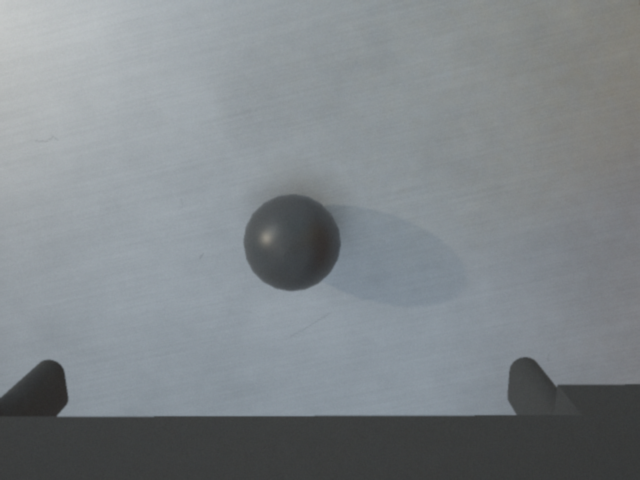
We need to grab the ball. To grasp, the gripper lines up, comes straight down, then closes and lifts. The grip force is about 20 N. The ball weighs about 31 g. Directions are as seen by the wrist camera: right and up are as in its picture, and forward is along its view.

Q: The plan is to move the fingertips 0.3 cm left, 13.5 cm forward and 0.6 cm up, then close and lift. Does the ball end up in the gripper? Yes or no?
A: No
